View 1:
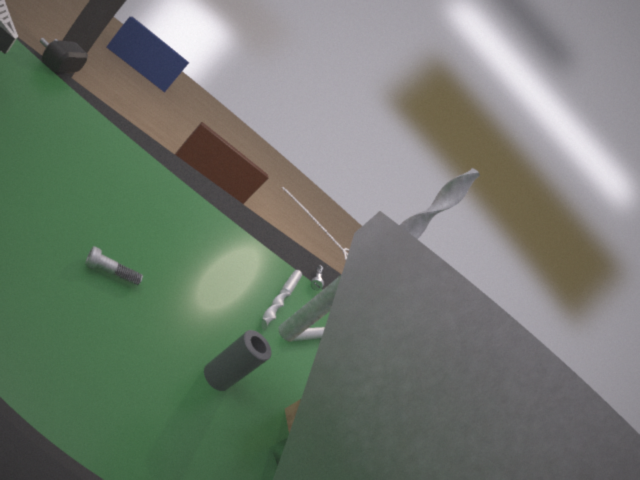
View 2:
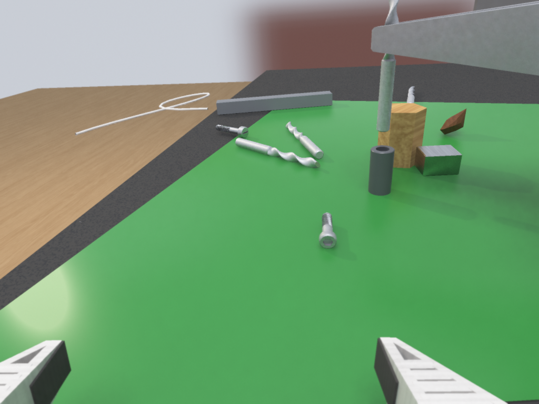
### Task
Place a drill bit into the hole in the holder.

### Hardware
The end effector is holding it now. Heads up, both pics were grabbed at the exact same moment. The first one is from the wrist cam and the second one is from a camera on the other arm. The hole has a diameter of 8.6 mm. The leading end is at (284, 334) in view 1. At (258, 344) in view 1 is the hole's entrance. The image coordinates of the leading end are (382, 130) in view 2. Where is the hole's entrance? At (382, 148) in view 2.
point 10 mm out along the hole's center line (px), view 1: (274, 332)
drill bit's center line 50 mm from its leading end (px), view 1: (377, 258)
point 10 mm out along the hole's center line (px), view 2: (383, 134)
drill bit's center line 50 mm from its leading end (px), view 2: (389, 47)
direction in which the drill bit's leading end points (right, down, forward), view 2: [0.06, 0.88, 0.48]
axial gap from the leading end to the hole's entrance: 11 mm
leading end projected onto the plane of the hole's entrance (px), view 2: (381, 146)
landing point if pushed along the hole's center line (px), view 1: (267, 347)
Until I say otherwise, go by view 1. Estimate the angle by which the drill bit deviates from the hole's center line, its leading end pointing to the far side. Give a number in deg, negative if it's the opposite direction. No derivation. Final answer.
+1
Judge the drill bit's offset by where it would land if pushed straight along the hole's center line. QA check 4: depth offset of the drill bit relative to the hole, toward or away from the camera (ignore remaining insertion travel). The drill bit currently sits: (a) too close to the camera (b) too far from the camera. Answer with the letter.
b
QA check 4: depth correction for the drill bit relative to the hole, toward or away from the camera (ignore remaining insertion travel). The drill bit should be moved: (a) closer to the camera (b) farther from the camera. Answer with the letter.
a
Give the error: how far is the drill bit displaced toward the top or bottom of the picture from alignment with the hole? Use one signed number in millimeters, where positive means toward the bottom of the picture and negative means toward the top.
+3 mm
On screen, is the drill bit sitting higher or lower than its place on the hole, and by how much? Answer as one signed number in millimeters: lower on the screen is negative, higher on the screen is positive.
-3 mm
